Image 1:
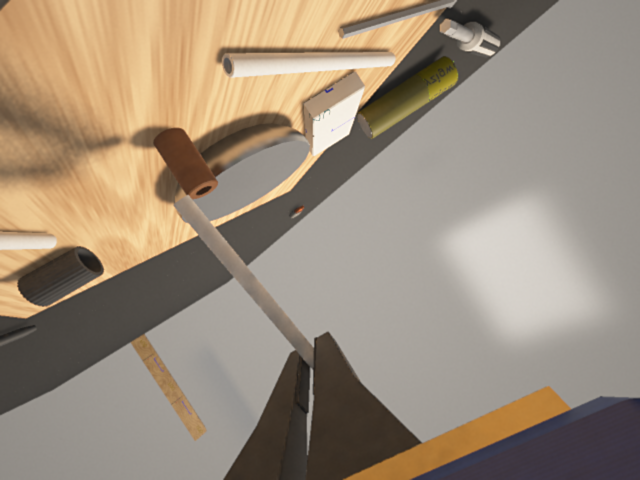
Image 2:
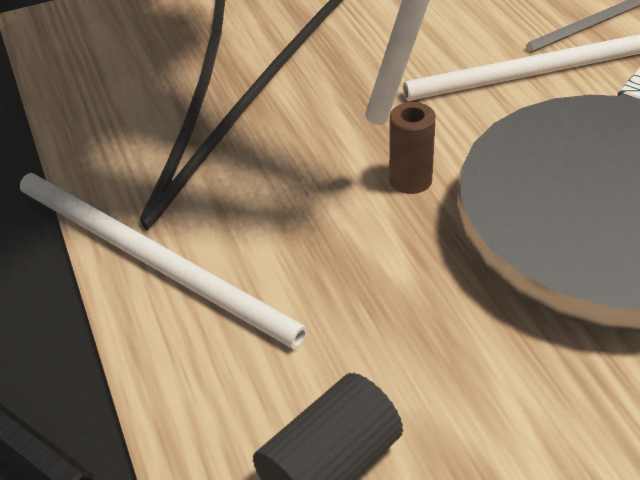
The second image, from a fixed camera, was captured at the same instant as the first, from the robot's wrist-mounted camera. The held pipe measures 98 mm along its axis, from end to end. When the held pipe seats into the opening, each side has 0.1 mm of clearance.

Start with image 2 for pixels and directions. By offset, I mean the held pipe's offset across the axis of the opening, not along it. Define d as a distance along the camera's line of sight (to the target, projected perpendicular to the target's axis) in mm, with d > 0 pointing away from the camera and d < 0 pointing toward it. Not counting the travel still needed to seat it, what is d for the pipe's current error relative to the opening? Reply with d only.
-2.0
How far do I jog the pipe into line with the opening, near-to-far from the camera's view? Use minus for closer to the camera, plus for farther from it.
+2.0 mm
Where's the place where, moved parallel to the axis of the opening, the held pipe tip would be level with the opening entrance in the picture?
(376, 119)
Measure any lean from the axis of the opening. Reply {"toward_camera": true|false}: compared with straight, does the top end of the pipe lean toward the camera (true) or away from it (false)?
{"toward_camera": true}
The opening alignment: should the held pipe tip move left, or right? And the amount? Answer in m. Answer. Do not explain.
0.0095 m right
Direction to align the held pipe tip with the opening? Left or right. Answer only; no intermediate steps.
Right
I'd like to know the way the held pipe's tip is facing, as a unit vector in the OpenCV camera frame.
[-0.19, 0.60, 0.77]
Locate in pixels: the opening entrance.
(412, 114)
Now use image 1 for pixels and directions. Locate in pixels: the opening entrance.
(203, 190)
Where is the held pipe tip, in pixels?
(180, 200)
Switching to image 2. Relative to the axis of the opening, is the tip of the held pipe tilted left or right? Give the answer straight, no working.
Left
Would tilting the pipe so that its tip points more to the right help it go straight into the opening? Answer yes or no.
yes
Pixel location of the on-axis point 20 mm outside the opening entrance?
(414, 50)
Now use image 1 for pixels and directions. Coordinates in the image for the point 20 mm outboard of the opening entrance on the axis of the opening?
(233, 236)
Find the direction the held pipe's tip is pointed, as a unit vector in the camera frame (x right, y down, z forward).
[-0.56, -0.79, -0.27]
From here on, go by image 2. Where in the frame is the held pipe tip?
(376, 116)
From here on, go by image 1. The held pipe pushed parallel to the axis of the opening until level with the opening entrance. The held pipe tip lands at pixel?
(179, 197)
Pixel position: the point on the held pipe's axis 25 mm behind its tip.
(227, 256)
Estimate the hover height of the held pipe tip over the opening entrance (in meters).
0.0010
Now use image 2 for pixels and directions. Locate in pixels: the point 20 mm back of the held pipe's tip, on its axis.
(395, 59)
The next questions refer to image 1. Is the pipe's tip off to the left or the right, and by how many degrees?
The left, 6°
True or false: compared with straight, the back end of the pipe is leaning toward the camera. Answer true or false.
false
